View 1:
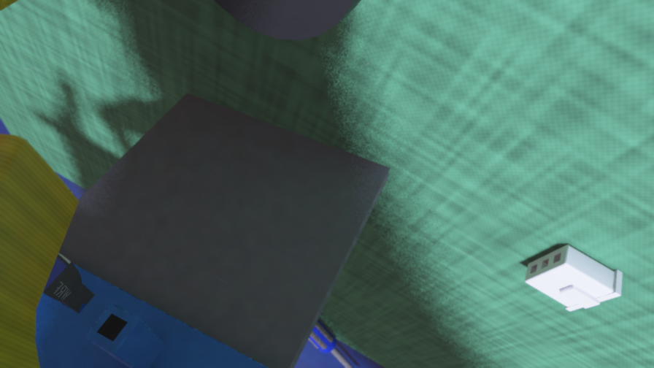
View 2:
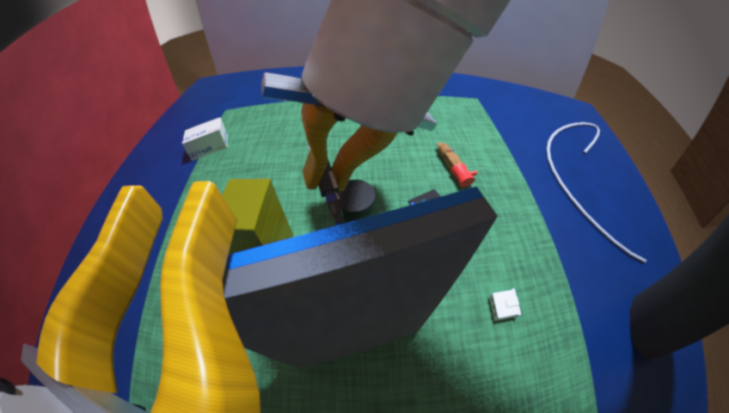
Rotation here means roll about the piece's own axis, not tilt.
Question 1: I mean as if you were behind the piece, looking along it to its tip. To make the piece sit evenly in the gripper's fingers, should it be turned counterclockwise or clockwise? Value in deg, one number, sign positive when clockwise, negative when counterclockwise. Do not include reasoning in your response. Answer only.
-25.6
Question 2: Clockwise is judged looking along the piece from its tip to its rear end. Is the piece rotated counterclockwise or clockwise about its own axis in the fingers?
Counterclockwise
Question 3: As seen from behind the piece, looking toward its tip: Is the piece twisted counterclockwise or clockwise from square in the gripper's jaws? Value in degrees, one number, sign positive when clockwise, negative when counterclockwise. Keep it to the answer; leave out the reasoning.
25.6
